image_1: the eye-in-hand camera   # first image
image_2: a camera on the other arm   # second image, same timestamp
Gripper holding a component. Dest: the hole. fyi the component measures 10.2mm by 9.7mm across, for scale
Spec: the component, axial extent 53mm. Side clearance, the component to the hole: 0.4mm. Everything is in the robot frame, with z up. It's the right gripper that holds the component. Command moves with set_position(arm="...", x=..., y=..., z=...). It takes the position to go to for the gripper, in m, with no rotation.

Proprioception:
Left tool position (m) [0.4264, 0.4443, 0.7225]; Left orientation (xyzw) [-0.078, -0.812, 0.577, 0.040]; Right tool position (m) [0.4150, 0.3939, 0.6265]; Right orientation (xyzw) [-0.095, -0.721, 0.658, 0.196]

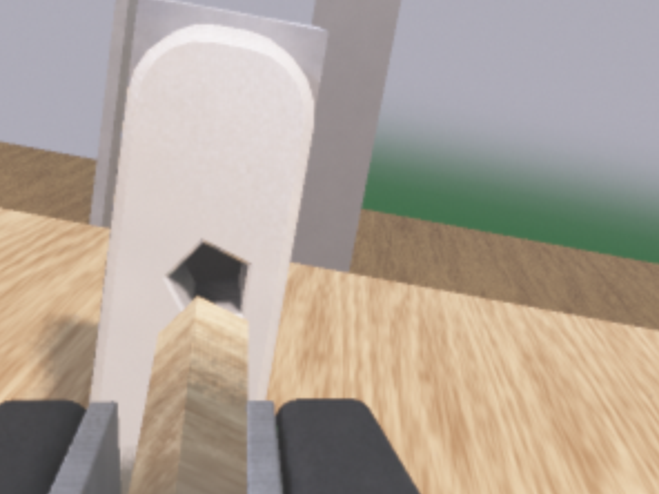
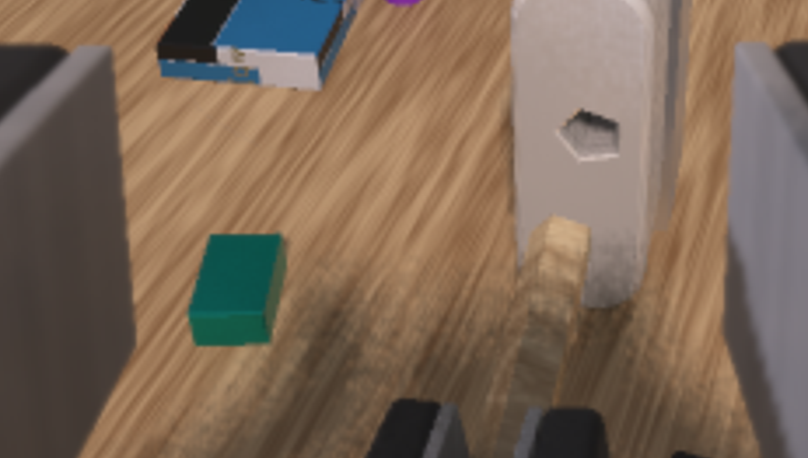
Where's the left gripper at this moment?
[0.4264, 0.4443, 0.7225]

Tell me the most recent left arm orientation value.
[-0.078, -0.812, 0.577, 0.040]
